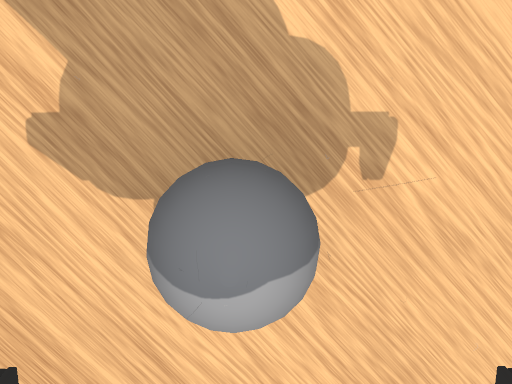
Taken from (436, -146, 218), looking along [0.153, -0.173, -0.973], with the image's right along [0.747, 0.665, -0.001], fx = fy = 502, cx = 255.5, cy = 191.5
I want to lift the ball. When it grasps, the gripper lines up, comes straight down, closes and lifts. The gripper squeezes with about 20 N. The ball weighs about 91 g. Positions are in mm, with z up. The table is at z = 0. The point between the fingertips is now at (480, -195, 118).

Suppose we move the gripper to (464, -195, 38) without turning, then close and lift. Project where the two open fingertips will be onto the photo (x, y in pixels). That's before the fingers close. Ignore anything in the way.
(82, 226) and (366, 225)

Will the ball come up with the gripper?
Yes.

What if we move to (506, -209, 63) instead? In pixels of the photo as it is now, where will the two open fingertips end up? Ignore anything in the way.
(130, 355) and (440, 355)
